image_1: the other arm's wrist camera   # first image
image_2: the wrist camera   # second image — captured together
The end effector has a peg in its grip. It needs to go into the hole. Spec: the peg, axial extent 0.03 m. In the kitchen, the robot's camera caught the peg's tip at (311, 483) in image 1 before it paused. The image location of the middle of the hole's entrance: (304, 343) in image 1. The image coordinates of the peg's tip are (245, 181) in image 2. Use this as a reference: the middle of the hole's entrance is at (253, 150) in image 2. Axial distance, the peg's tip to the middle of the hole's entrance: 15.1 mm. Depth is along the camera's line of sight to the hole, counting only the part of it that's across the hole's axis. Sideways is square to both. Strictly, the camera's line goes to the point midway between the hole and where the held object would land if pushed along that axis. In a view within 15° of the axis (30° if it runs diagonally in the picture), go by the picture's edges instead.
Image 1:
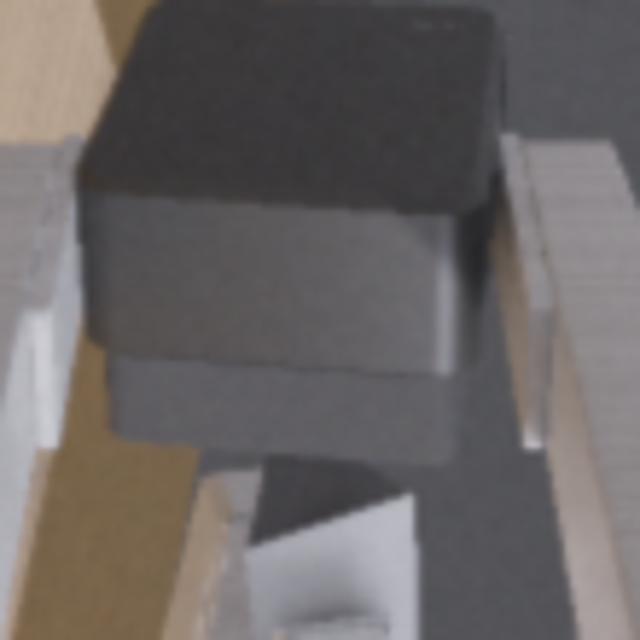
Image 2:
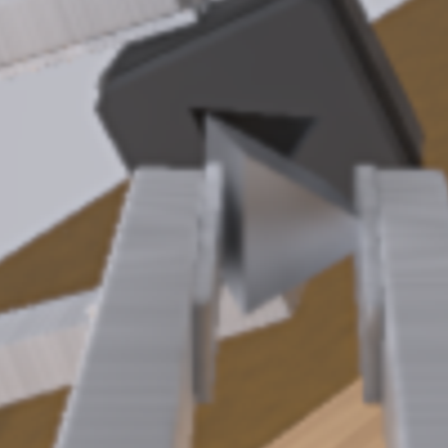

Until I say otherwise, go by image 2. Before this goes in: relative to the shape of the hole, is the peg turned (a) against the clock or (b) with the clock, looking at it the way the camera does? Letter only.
b

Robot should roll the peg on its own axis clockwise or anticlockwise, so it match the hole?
anticlockwise

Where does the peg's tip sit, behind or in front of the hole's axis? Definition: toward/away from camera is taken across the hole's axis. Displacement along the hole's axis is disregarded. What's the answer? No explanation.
In front

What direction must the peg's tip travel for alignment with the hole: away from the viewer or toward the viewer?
Away

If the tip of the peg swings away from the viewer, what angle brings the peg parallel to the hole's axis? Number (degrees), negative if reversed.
-12.2

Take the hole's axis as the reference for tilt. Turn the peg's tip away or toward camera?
toward

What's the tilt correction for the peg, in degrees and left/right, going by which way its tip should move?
11.0° right

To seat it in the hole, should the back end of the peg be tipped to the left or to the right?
left
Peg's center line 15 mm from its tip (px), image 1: (319, 580)
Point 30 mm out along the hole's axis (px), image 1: (306, 623)
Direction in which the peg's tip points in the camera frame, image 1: [-0.05, -0.71, -0.71]
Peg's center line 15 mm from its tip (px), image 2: (266, 206)
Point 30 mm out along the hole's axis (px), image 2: (222, 233)
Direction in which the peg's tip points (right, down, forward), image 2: [-0.21, -0.17, 0.96]
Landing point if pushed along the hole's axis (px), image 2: (259, 143)
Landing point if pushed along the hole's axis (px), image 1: (311, 336)

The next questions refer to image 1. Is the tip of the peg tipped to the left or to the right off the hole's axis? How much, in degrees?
2.6° left

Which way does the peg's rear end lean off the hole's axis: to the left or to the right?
Right
